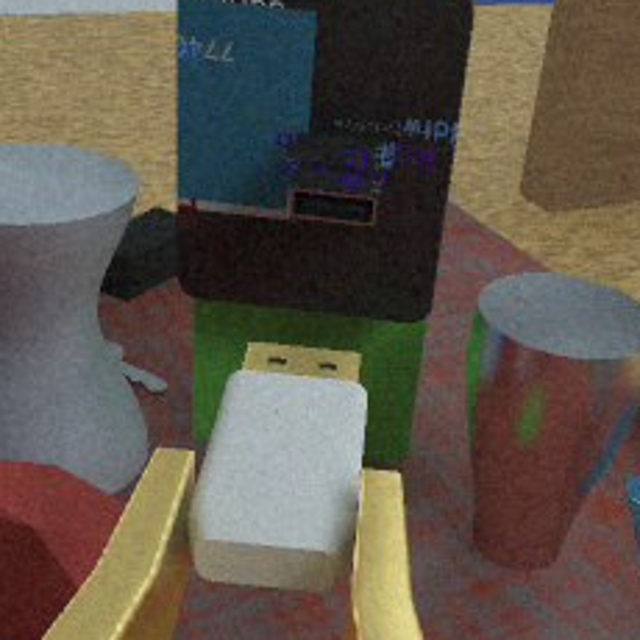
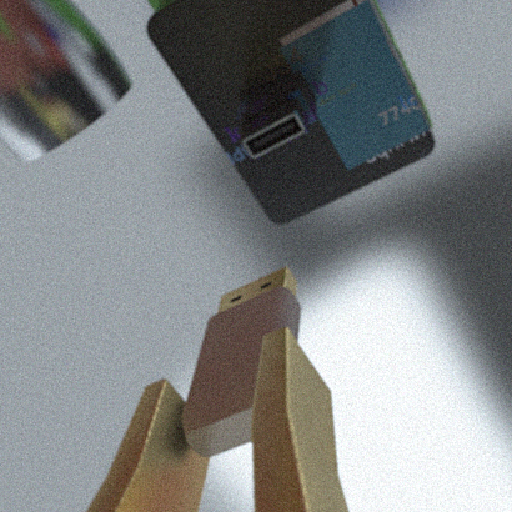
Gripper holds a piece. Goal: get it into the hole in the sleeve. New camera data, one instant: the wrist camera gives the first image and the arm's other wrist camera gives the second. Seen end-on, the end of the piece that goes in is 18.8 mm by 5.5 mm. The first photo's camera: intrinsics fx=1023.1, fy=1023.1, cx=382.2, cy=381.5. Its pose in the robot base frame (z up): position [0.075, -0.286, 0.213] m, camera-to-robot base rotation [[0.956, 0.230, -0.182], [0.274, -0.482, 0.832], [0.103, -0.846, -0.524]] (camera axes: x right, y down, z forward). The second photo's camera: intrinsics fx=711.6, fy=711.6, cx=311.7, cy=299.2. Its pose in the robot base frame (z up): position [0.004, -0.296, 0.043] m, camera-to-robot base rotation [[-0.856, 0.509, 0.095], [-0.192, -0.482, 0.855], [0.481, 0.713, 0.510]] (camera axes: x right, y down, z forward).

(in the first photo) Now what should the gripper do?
Swing the piece's rear end 2.3 degrees closer to the camera, pivoting on its tip. Move the piece 2 mm left and 5 mm farther from the camera. Then slide it straight in.
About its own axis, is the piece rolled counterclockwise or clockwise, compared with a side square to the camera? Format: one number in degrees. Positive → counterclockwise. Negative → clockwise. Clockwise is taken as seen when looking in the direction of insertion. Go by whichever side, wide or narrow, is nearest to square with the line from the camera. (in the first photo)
5.8
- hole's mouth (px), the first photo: (332, 207)
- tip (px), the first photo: (304, 360)
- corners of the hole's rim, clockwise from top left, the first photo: (293, 190), (373, 200), (371, 223), (292, 213)
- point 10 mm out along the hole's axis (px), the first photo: (328, 223)
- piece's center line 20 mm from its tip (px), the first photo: (291, 430)
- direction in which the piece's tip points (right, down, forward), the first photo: [0.04, -0.56, 0.83]
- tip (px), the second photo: (259, 289)
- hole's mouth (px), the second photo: (273, 136)
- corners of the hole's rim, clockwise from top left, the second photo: (244, 142), (294, 115), (303, 130), (253, 156)
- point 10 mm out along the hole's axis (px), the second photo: (272, 148)
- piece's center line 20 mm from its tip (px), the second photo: (249, 338)
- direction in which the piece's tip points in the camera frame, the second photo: [0.04, -0.56, 0.83]
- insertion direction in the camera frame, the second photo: [0.00, -0.58, 0.81]
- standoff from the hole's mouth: 81 mm
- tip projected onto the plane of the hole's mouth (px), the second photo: (274, 152)
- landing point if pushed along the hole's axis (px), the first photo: (344, 188)
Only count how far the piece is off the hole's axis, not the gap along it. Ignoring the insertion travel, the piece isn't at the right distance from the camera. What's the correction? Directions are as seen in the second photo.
Bring it closer to the camera.
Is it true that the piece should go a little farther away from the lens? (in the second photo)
No
